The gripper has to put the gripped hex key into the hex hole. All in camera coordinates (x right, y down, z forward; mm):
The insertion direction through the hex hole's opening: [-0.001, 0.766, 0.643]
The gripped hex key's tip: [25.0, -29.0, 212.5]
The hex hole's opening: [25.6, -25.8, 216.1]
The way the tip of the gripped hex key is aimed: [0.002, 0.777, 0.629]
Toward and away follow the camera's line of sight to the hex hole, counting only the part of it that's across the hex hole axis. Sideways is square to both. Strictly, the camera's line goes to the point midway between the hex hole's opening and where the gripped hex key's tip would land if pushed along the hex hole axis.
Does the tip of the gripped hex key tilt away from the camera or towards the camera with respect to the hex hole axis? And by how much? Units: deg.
Towards, 1 degree
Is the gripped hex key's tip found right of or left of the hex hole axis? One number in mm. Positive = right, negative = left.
-0.6
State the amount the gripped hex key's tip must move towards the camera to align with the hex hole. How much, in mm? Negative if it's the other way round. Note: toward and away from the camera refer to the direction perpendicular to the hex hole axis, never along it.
-0.8
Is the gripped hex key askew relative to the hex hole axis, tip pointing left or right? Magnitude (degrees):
0 degrees
